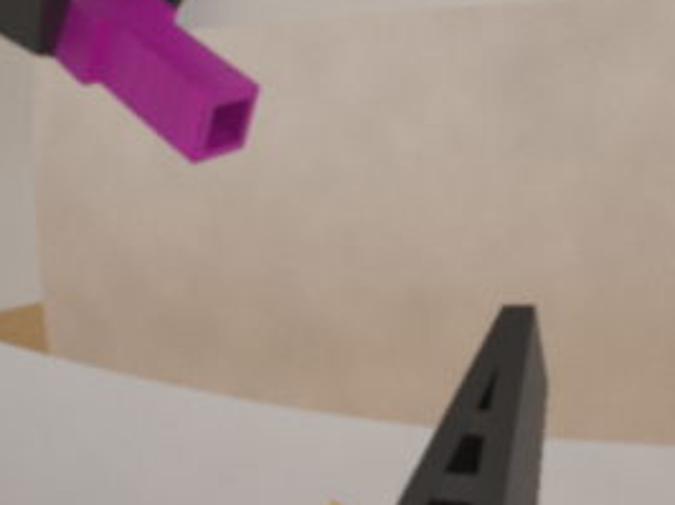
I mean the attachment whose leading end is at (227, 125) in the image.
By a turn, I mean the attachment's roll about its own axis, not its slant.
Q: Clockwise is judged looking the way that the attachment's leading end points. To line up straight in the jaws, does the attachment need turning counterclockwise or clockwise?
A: Counterclockwise
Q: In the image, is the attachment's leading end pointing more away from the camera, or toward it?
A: Toward
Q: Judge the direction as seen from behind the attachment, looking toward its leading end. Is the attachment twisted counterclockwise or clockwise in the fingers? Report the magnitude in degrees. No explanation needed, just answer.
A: Clockwise, 13°
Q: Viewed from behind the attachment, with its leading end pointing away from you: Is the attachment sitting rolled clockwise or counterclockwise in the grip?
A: Clockwise
